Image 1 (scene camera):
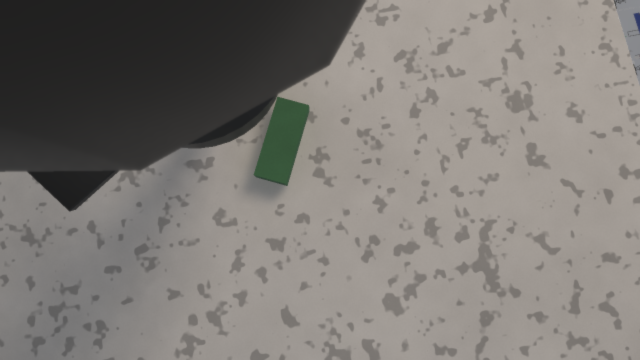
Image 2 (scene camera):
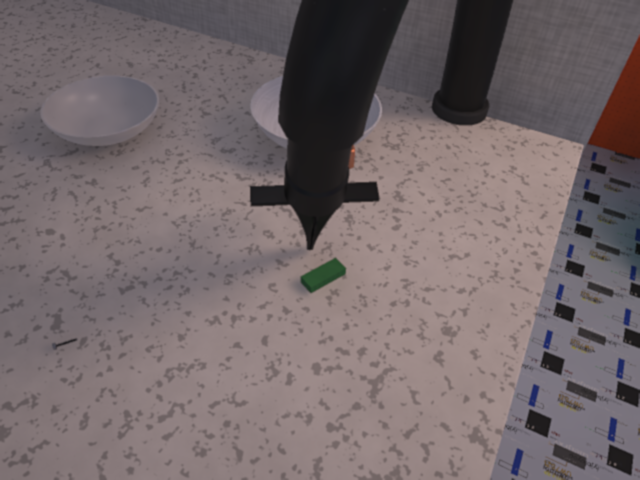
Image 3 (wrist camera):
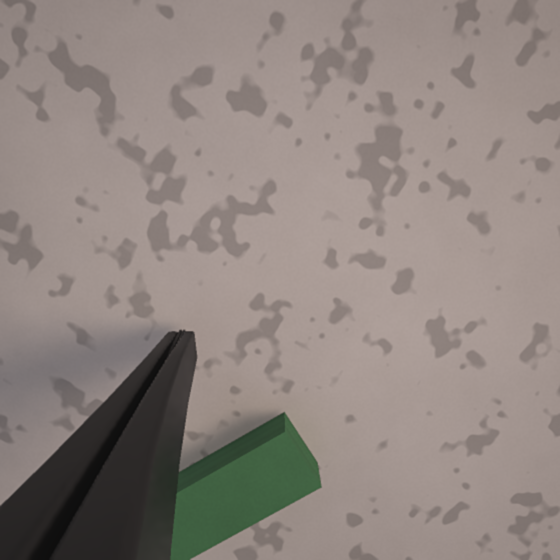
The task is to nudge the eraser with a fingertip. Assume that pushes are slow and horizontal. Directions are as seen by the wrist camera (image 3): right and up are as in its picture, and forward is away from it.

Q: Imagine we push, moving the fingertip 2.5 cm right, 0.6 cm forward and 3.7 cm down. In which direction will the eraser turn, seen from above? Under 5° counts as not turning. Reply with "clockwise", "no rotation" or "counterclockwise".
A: clockwise
